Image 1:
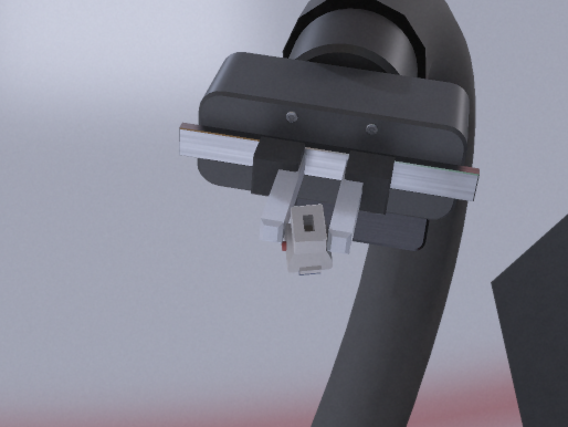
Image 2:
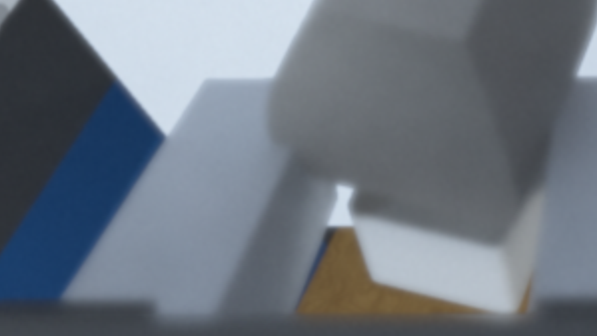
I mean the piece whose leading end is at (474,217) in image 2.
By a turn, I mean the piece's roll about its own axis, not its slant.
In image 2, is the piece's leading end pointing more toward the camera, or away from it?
Away

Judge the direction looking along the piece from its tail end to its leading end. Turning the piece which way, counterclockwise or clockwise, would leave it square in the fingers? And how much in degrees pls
Counterclockwise, 17 degrees

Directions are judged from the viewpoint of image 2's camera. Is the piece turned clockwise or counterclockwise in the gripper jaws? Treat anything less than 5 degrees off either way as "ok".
Clockwise

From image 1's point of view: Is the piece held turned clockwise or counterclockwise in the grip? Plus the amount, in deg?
Counterclockwise, 17 degrees

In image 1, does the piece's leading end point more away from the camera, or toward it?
Toward

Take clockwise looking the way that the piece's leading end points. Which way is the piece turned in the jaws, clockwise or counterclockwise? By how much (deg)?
Clockwise, 17 degrees
